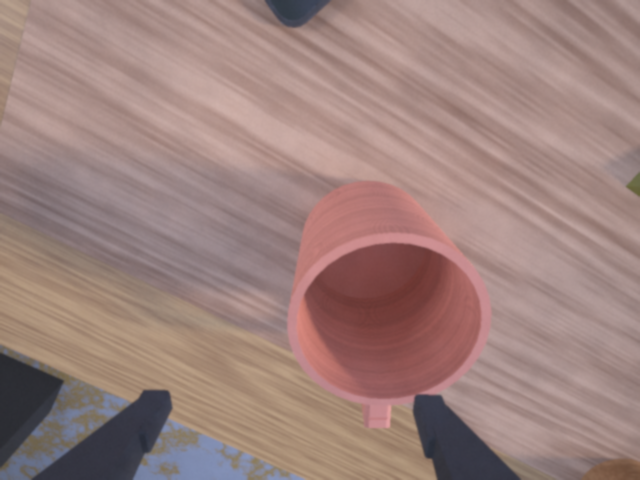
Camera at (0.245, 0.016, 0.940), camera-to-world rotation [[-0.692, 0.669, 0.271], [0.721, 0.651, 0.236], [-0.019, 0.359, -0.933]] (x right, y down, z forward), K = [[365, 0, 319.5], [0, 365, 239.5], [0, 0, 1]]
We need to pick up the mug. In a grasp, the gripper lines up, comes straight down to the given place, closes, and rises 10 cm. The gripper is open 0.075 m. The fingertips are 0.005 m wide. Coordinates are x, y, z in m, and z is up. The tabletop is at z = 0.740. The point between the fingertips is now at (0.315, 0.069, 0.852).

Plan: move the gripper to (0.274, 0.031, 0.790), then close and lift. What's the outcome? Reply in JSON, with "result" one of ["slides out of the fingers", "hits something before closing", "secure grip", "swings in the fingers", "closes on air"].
{"result": "closes on air"}

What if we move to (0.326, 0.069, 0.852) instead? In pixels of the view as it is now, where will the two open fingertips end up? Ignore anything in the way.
(152, 418) and (386, 422)

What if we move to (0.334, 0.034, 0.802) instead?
(127, 290) and (300, 292)
